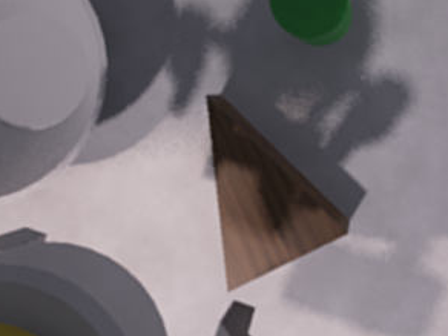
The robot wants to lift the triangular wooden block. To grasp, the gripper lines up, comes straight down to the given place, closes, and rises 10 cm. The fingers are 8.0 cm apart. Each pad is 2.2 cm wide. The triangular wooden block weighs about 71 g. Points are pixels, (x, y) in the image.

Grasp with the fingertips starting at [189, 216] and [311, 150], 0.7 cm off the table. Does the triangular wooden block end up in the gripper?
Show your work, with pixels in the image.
Way in: clear.
The fingers overlap it by 2.6 cm from their tips.
Width at the pads: 4.6 cm
Once gripped, the pads press on it about 20° from head-on.
Weight: about 71 g
Center of mass: [265, 201], 1.2 cm horizontally from the middle of where it's gripped
The pads can hold that.
Answer: Yes.
